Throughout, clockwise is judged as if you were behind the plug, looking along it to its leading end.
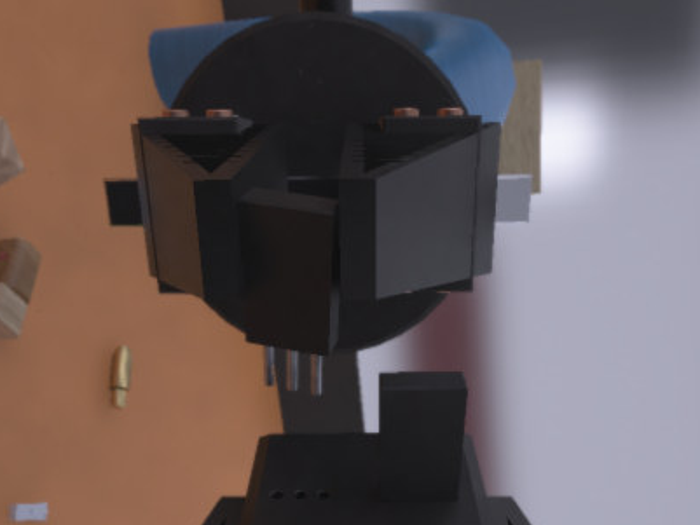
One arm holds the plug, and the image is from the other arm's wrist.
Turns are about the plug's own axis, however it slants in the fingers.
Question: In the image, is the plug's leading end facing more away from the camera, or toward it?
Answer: away
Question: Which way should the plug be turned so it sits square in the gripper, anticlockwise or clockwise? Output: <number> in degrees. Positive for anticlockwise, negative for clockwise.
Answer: 13
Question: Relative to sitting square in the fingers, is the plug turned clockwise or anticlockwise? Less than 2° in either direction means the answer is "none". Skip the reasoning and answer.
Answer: clockwise
